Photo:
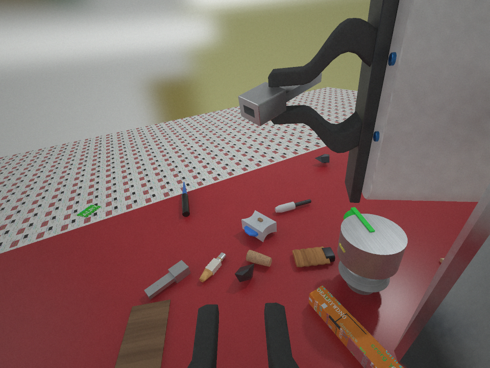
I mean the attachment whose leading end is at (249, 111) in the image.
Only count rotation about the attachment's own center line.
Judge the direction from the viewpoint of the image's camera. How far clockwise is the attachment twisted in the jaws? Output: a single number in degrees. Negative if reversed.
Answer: 9
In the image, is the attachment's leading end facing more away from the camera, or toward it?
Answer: toward
